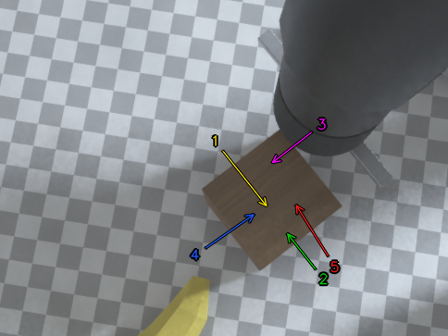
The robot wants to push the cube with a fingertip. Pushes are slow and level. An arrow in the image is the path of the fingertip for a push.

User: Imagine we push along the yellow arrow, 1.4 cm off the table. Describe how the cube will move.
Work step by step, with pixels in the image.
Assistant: The push goes from (223, 151) to (266, 205).
In the image, it goes mostly down.
The center of mass is at (269, 203).
The push's line passes through the center of mass.
Pushing down, through the center of mass, slides it with almost no turn.
Answer: It slides along with almost no turn.
